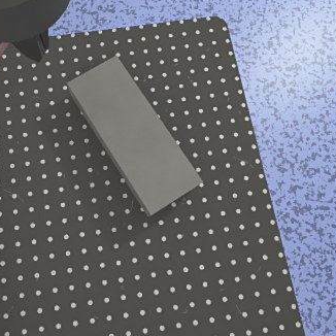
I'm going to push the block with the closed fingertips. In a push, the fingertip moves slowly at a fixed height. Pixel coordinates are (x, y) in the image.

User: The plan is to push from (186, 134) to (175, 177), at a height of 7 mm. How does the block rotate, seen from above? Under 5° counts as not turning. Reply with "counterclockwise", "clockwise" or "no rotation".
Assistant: clockwise
